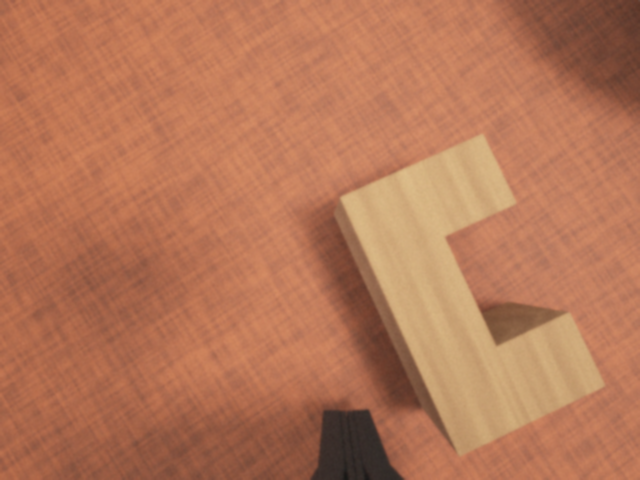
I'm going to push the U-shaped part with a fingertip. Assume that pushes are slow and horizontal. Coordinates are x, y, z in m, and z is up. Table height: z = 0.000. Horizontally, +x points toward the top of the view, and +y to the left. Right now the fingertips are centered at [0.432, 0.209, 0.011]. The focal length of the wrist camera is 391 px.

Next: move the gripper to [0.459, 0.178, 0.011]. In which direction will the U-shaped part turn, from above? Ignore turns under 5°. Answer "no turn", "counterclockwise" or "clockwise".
counterclockwise

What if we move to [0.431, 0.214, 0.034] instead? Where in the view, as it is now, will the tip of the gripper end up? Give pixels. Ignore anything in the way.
[335, 468]

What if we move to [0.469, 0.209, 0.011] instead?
[345, 313]

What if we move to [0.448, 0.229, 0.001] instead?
[287, 371]

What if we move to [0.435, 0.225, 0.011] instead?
[297, 418]

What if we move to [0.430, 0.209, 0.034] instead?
[353, 472]
